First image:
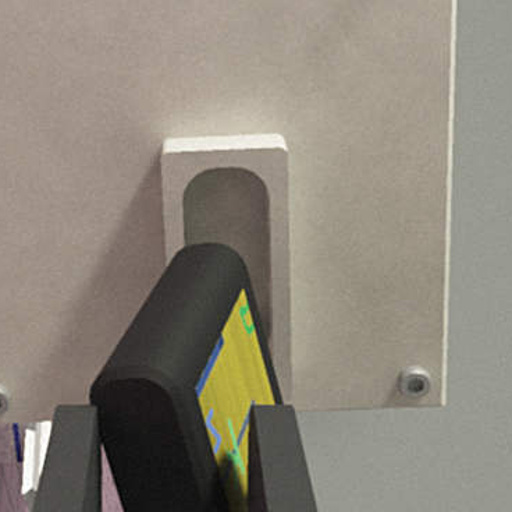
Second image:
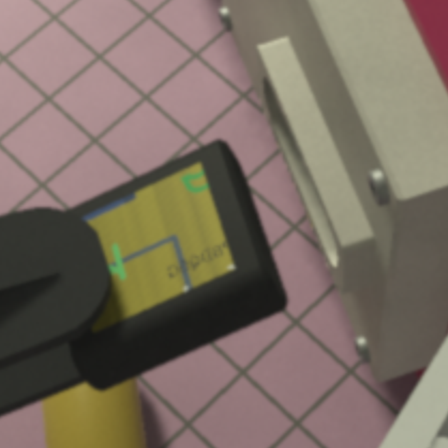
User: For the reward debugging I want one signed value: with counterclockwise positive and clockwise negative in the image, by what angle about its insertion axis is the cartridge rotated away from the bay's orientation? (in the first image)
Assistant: 13°
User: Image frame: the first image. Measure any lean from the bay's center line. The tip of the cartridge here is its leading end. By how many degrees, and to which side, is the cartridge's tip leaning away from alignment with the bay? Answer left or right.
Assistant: 16 degrees, right
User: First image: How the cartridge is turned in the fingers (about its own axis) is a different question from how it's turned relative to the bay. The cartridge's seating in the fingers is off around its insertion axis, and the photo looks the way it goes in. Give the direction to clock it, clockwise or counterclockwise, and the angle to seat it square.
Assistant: clockwise, 16°
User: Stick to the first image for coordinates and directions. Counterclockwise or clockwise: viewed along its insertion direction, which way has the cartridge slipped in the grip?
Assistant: It has slipped counterclockwise in the grip.
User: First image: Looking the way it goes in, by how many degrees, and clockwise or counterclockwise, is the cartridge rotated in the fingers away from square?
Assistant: It's rotated 16° counterclockwise away from square.
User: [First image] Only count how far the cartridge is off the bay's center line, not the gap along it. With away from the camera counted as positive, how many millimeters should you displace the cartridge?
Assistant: -6.4 mm
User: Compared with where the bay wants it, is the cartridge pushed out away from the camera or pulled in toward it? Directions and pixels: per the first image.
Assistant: Pushed out
